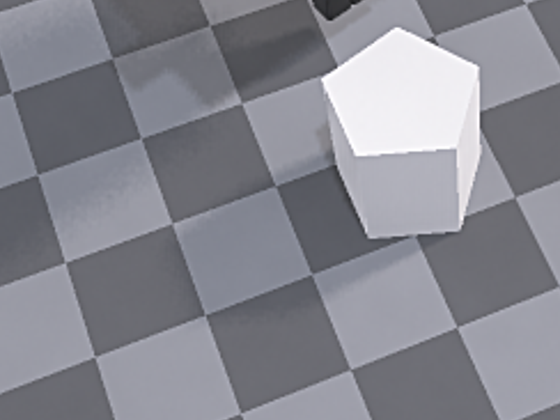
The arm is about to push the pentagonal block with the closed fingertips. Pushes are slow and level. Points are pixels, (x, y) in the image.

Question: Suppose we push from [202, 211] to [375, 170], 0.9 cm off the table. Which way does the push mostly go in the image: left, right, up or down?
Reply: right

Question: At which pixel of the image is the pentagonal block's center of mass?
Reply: [406, 139]

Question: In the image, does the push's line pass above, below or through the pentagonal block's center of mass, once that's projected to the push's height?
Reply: Through it

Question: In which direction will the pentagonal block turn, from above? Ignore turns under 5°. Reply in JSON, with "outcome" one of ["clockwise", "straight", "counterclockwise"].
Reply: {"outcome": "straight"}
